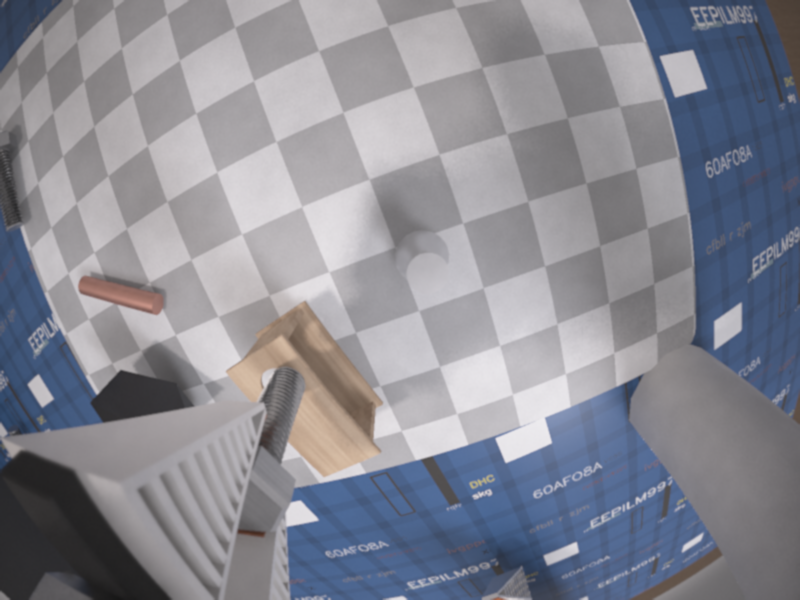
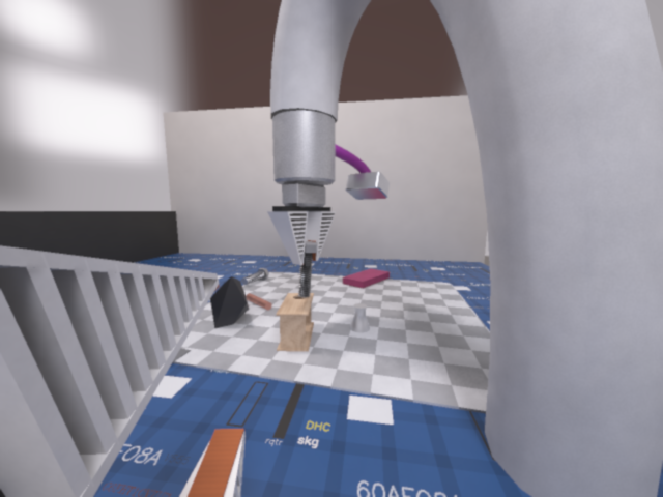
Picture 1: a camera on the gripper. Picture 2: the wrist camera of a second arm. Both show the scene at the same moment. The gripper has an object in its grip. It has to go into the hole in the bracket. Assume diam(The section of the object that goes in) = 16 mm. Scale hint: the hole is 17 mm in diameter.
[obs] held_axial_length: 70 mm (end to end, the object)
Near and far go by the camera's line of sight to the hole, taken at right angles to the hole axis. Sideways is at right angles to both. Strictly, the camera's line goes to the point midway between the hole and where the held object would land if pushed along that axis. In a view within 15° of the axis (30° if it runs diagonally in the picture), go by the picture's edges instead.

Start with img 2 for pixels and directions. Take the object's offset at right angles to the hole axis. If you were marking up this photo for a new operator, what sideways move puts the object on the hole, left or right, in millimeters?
Left, 5.7 mm

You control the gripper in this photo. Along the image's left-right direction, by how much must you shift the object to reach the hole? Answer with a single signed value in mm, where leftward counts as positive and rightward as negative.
+5.7 mm

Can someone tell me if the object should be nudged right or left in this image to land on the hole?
It should be nudged left.

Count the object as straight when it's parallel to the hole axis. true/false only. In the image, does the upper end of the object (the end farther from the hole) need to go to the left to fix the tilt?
true

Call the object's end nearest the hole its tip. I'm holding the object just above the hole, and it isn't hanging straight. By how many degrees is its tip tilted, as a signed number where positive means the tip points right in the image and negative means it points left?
-4°

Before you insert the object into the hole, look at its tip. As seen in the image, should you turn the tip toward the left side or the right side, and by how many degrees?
The right side, 4 degrees

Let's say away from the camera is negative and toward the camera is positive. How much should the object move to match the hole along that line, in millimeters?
-1.0 mm
